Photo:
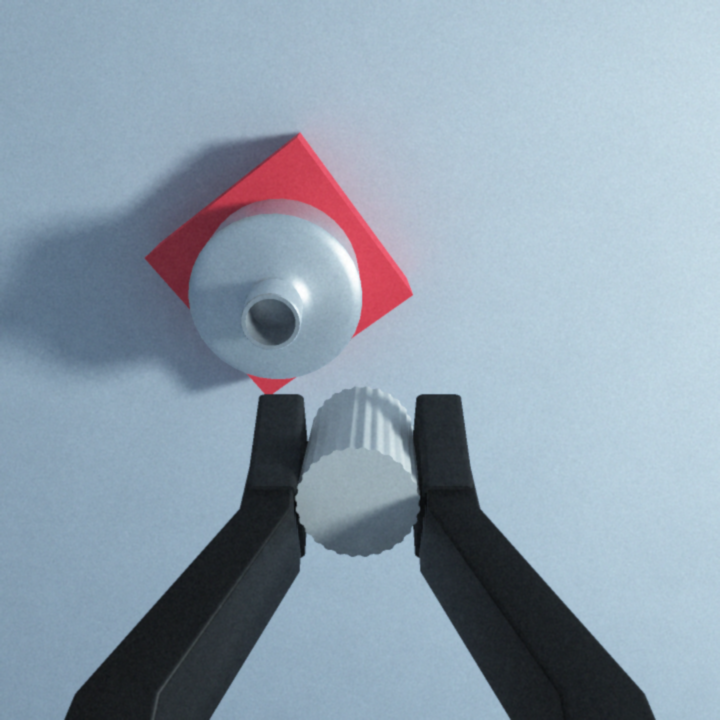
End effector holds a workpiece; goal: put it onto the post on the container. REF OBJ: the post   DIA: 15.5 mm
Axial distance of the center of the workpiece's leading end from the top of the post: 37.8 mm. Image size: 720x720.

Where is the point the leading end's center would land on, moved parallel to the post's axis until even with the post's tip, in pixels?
(355, 364)

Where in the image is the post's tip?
(270, 322)

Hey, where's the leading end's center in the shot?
(362, 433)

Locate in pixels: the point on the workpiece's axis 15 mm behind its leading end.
(360, 467)

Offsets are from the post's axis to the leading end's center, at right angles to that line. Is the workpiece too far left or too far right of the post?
right

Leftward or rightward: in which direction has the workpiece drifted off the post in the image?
Rightward

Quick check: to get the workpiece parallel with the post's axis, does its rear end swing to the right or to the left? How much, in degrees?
right, 5 degrees

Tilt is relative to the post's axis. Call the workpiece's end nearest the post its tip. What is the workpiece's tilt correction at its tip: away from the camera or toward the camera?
The tip needs 3° toward the camera.

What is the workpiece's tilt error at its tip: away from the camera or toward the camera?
The tip is off by 3° away from the camera.

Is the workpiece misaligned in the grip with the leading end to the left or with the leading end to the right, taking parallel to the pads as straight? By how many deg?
right, 2 degrees

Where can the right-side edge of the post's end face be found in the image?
(301, 324)

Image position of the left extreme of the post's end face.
(240, 320)

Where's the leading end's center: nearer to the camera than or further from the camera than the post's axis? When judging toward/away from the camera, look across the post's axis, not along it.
further

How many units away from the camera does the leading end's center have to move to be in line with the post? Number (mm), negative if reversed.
-10.3

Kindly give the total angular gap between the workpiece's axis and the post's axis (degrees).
6 degrees
